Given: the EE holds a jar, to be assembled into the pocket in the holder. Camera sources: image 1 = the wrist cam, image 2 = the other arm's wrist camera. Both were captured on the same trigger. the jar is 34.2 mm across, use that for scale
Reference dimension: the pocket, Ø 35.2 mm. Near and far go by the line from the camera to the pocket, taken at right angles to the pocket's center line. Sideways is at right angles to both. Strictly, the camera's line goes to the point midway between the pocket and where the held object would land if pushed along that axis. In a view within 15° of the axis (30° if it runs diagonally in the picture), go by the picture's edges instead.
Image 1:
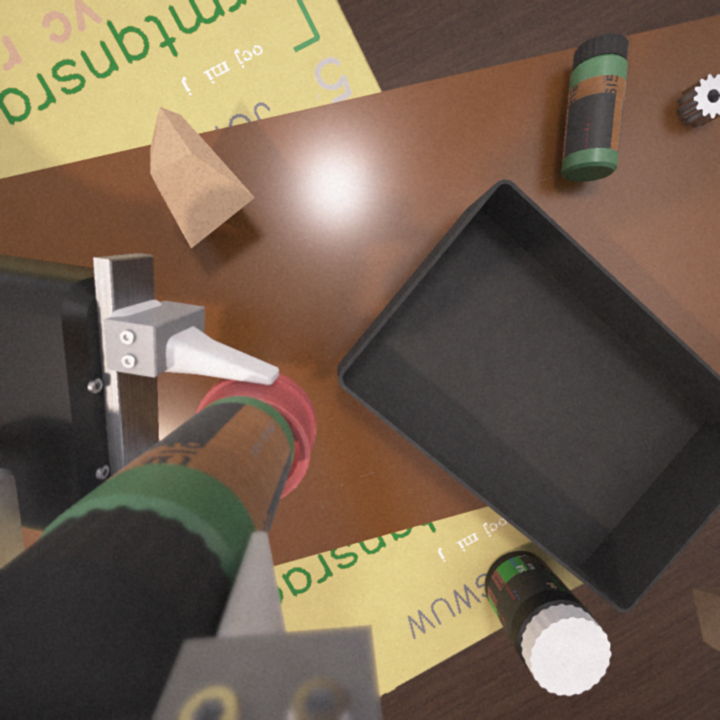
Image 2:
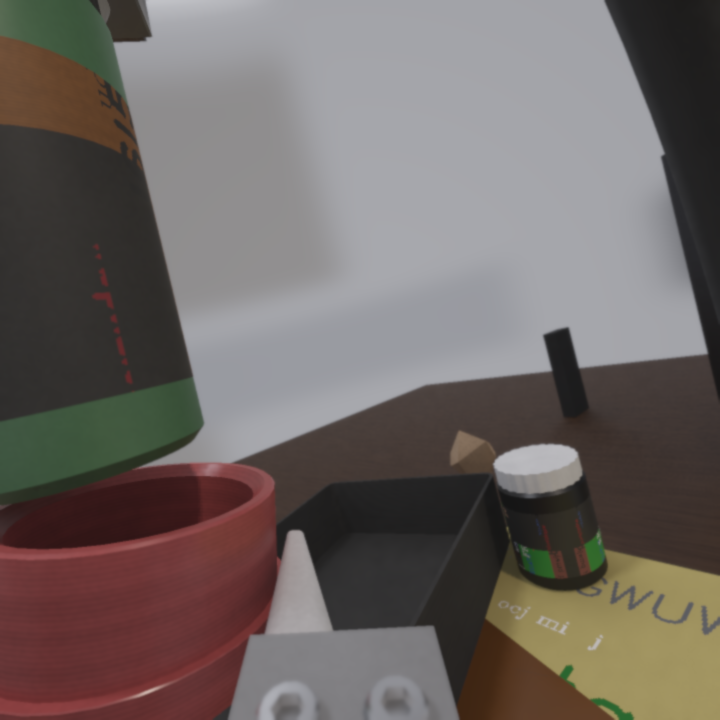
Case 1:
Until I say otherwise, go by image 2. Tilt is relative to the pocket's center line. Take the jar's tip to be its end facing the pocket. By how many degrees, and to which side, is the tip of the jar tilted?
11° to the right
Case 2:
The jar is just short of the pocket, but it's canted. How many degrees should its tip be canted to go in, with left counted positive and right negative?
+11°
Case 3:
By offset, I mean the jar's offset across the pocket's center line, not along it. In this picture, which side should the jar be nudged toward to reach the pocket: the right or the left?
It should be nudged toward the right.
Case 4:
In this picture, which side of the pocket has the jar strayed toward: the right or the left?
It has strayed toward the left.
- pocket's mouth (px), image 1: (247, 454)
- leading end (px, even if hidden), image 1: (242, 446)
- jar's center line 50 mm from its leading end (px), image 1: (180, 532)
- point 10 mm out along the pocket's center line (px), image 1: (241, 471)
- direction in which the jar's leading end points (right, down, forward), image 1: [-0.03, -0.14, 0.99]
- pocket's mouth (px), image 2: (143, 494)
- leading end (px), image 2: (97, 463)
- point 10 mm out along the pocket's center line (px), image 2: (141, 433)
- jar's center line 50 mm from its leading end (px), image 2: (16, 152)
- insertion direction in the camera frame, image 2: [0.03, 1.00, 0.00]
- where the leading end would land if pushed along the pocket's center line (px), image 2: (98, 497)
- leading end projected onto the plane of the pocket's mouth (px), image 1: (245, 437)
